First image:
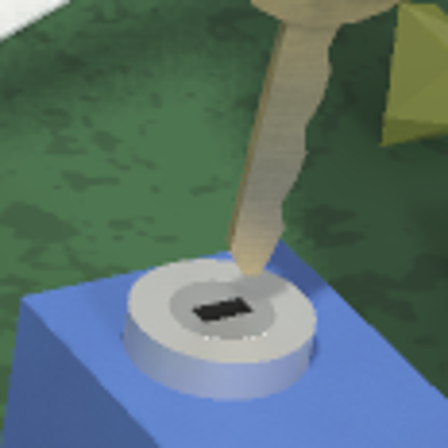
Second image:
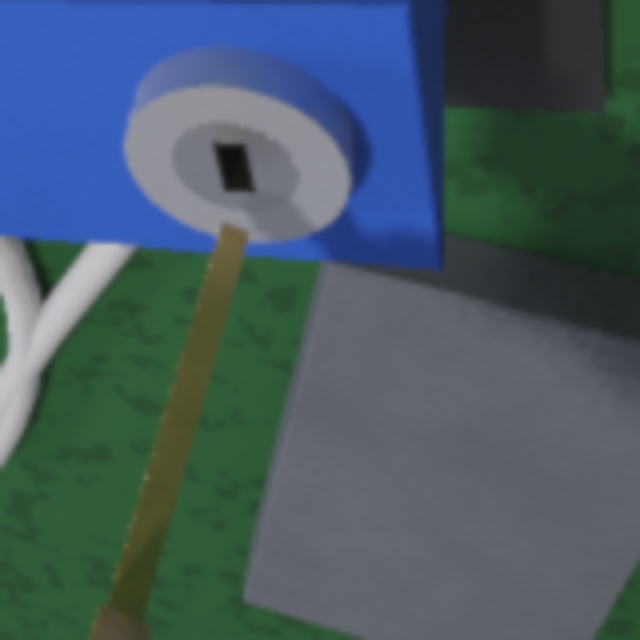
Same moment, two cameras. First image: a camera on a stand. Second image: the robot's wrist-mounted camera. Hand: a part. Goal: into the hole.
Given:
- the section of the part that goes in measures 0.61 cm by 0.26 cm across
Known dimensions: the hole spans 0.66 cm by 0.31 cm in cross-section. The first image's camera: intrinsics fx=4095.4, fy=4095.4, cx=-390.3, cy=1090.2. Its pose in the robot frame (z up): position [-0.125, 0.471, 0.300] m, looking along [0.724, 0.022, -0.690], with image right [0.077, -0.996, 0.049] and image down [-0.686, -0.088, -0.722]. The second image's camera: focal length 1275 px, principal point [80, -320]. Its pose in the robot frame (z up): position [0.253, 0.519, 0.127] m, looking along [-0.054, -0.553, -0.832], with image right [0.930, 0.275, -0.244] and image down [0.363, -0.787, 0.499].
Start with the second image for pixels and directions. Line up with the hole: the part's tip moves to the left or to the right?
Left
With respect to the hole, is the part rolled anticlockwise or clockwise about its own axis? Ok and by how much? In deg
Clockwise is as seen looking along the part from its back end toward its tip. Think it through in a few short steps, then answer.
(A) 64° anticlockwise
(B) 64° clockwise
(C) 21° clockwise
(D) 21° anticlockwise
Across its tip, its midline runs from [220, 226] to [247, 237]
Matched to the hole, that would run from [220, 229] to [247, 234]
So it's rolled about 21° clockwise
So: C
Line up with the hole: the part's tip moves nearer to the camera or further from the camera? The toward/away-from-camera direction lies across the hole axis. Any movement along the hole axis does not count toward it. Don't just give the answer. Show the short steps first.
The second image: tip at [233, 231], hole at [234, 167]
The first image: tip at [249, 268], hole at [222, 310]
Let g be the gap along the axis, d the offset away from the second image's camera, and s the offset to the right in the second image
s ≈ 0.9 mm
In the second image it looks 5.5 mm out along the axis: 0.78 g + 0.62 d = 5.5
In the first image it looks 2.2 mm across the axis (right is positive): 0.93 d - 0.36 s = 2.2
Solving: g = 4.9 mm, d = 2.7 mm
So: Nearer
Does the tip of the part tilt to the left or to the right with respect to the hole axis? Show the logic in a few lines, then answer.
Tip at [233, 231]
30 mm back along its center line: [134, 577]
If it were straight, that would be at [174, 587]
The difference has a component of 41.5 px to the left
At about 14.02 px/mm, that's 41.5 / 14.02 = 3.0 mm
Its back end leans asin(3.0 / 30) = 6° that way, so its tip points to the right
So: Right
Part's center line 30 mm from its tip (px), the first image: [306, 43]
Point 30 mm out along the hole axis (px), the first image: [264, 74]
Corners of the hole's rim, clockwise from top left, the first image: [189, 309], [240, 297], [254, 311], [204, 323]
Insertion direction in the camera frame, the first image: [-0.05, 0.72, 0.69]
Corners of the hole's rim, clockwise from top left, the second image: [212, 142], [245, 143], [256, 192], [224, 190]
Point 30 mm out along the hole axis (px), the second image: [177, 495]
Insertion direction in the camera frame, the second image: [0.24, -0.50, 0.83]
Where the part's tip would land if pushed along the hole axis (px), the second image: [241, 188]
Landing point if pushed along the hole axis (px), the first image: [242, 304]
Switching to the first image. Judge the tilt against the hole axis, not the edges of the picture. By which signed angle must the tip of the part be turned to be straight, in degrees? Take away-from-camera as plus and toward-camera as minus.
-5°
